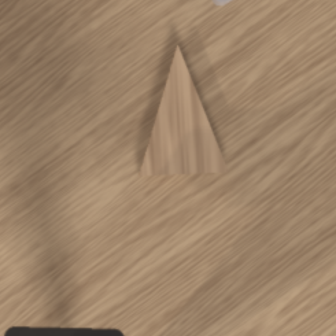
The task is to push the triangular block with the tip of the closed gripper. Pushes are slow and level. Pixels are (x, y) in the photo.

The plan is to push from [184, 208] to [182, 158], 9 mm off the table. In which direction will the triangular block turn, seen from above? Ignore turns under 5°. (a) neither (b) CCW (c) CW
a
